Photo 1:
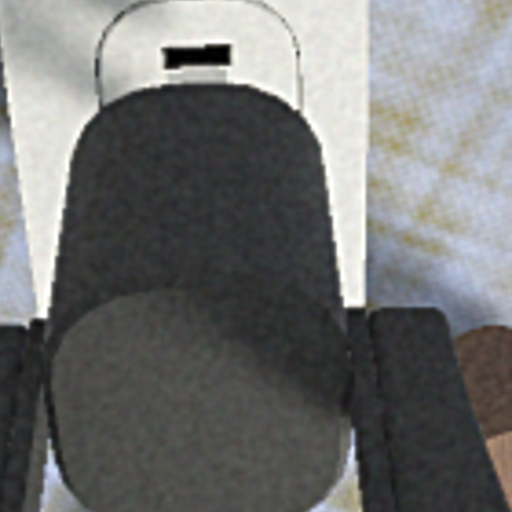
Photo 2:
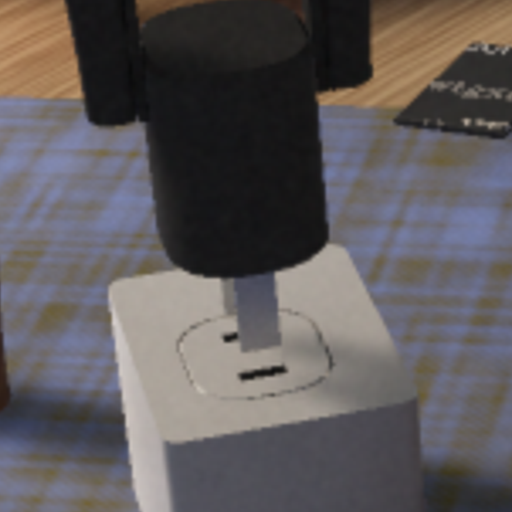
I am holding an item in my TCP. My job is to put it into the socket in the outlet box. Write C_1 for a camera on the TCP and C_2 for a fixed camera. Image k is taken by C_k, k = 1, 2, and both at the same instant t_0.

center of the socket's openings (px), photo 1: (200, 108)
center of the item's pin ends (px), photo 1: (199, 126)
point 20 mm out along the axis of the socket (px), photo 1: (199, 205)
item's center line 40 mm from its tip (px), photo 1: (199, 363)
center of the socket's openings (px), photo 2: (254, 353)
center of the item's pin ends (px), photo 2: (252, 329)
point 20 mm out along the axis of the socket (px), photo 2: (242, 236)
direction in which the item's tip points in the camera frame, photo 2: [0.07, 0.80, 0.59]
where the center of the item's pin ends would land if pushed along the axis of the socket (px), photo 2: (254, 353)
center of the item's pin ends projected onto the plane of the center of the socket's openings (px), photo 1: (199, 108)

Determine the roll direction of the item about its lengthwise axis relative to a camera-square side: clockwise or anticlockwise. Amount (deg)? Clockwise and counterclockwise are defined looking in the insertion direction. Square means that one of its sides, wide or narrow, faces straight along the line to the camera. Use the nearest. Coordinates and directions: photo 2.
anticlockwise, 9°

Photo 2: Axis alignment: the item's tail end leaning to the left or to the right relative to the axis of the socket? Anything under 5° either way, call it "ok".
ok
